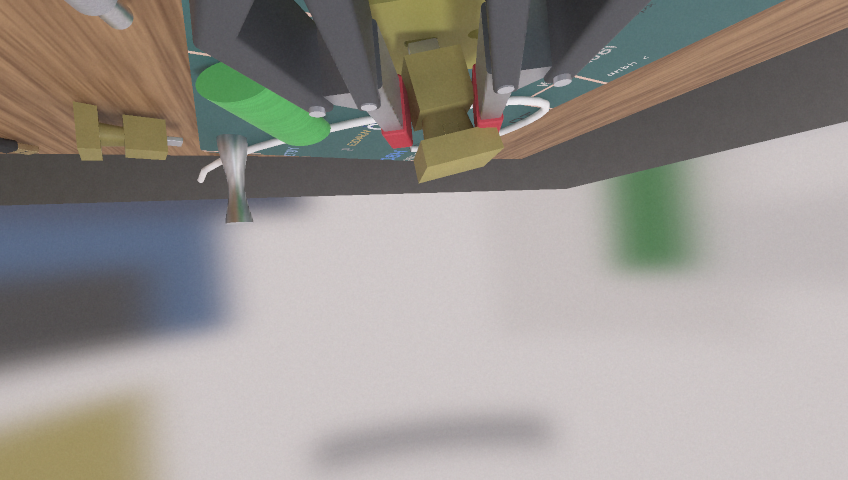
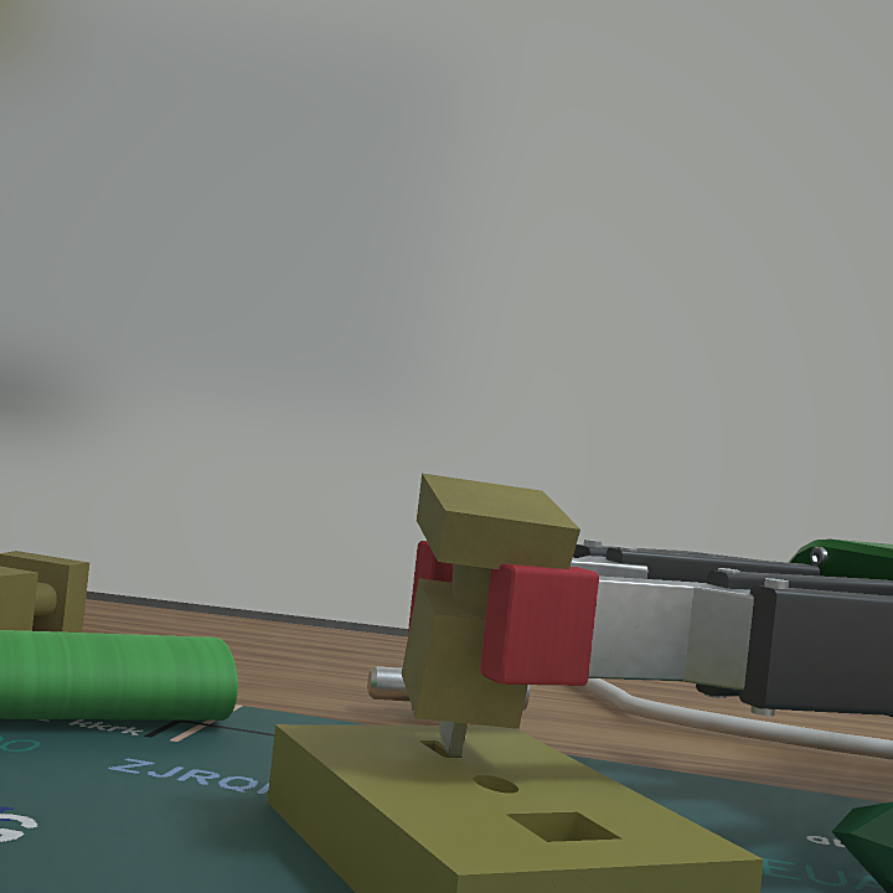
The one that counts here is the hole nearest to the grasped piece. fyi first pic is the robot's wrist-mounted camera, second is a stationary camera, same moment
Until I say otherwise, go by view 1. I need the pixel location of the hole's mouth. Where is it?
[420, 41]
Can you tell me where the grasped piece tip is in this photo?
[421, 42]
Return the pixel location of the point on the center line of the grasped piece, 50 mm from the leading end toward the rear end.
[456, 160]
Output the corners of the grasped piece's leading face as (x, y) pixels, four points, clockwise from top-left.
[408, 43], [436, 37], [435, 41], [407, 47]
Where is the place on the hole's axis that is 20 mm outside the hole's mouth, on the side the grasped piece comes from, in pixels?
[425, 90]
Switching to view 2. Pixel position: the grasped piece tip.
[449, 743]
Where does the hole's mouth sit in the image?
[440, 748]
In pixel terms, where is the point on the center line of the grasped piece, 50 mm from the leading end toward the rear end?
[495, 512]
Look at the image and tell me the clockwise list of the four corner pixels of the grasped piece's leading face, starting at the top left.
[438, 730], [451, 731], [461, 756], [447, 755]
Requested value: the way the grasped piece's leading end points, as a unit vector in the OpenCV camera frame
[-0.18, 0.97, 0.18]
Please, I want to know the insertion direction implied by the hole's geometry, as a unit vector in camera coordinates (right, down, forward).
[-0.11, 0.99, 0.00]
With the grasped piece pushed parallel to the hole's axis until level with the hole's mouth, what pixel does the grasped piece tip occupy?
[449, 749]
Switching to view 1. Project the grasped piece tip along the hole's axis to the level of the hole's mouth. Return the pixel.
[421, 39]
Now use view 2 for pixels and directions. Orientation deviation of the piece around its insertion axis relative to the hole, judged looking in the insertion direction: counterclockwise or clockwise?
clockwise
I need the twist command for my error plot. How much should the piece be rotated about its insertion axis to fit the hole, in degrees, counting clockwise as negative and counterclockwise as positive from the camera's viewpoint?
14°
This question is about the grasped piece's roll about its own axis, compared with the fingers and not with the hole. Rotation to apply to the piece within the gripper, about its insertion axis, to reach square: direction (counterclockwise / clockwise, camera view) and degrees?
counterclockwise, 14°
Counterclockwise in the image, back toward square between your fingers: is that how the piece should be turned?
Yes
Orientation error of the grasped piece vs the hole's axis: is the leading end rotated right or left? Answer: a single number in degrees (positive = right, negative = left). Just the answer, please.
-5
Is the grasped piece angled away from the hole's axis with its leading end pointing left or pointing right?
Left
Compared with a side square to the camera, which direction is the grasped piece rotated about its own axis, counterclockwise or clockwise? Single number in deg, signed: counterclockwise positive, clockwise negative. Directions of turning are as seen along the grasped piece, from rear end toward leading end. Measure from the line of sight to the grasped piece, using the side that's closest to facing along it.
14
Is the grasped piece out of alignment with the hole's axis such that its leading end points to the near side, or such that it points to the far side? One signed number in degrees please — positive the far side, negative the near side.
10
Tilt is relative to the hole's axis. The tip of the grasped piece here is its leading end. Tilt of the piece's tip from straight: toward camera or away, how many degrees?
Away, 10°
